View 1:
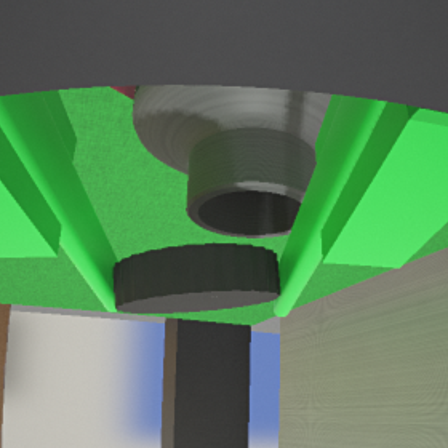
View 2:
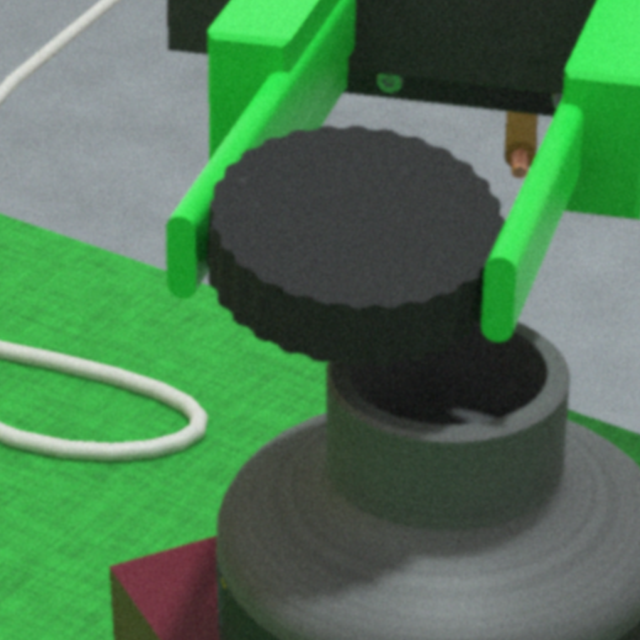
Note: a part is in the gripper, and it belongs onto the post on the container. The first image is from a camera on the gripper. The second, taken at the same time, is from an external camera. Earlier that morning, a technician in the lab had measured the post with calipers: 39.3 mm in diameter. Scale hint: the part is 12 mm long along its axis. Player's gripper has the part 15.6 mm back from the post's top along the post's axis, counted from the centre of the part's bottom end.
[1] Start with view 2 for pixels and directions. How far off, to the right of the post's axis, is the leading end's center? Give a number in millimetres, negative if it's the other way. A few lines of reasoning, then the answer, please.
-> Leading end at (351, 270), post at (447, 369)
Gap along the axis ≈ 15.6 mm
Pushed straight on, it lands at (350, 353)
Its miss has a component of 97.0 px left
Scale that way ≈ 6.19 px/mm
Offset = 97.0 / 6.19 = 15.7 mm
=> -15.7
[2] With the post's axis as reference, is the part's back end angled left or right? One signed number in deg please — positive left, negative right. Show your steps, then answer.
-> Leading end at (351, 270)
10 mm back along its center line: (356, 220)
If it were straight, that would be at (351, 215)
The difference has a component of 5.0 px right
At about 6.39 px/mm, that's 5.0 / 6.39 = 0.8 mm
Its back end leans asin(0.8 / 10) = 5° that way, so its leading end points left
=> -5
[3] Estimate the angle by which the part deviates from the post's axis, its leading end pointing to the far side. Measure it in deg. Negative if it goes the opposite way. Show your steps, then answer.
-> If it were straight, the part would be seen about 59° from end-on
It's seen about 51° from end-on
Its back end leans 59 - 51 = 8° to the near side, so its leading end points to the far side
=> 8
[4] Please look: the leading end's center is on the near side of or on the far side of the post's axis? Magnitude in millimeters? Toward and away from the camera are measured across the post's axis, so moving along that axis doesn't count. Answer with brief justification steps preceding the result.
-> View 2: leading end at (351, 270), post at (447, 369)
View 1: leading end at (195, 263), post at (253, 215)
Let g be the gap along the axis, d the offset away from view 2's camera, and s the offset to the right in view 2
s ≈ -15.7 mm
In view 2 it looks 15.2 mm out along the axis: 0.84 g + 0.54 d + 0.01 s = 15.2
In view 1 it looks 13.5 mm out along the axis: 0.91 g - 0.4 d - 0.06 s = 13.5
Solving: g = 15.6 mm, d = 4.1 mm
=> Far side, 4.1 mm
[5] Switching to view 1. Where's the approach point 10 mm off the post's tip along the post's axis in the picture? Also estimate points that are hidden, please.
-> (252, 246)
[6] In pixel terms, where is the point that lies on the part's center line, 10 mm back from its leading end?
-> (197, 298)
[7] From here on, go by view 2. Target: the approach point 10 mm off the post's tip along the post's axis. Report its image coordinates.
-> (449, 316)
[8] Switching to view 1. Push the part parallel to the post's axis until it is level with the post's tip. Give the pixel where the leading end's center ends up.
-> (197, 212)
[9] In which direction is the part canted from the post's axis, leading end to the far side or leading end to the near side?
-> Near side
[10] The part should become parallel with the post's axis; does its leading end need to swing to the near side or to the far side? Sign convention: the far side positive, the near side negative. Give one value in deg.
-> 7
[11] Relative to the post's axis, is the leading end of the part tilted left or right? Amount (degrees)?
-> Left, 6°
